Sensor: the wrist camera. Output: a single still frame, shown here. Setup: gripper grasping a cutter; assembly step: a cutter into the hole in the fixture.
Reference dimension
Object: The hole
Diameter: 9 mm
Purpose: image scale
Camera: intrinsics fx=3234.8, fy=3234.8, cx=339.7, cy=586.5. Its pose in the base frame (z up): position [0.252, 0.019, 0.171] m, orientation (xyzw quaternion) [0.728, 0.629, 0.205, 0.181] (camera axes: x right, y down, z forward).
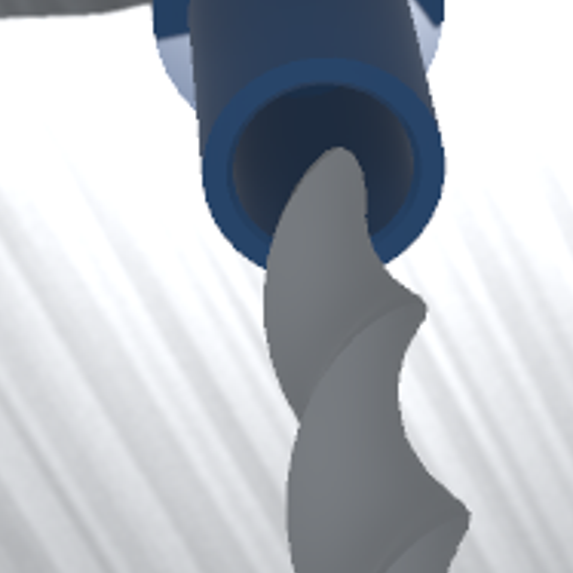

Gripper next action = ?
It's lined up and straight, so slide it straight in.

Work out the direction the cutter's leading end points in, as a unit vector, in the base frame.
[0.00, 0.00, -1.00]

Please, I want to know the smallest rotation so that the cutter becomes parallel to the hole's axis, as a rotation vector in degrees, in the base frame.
[0, 0, 0]

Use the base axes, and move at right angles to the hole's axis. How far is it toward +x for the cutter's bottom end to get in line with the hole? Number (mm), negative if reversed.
+0.1

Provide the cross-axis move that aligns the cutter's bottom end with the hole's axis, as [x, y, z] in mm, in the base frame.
[0.1, 0.0, 0.0]

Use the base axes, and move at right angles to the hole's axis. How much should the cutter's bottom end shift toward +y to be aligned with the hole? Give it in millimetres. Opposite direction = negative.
0.0

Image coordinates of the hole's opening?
[323, 171]

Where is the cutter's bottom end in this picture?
[330, 218]

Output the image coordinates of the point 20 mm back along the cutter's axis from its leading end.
[361, 415]

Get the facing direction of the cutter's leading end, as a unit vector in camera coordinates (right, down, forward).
[-0.07, -0.52, 0.85]

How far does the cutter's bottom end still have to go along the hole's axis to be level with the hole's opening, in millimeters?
5.6 mm

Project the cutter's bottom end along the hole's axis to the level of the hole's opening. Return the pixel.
[322, 169]
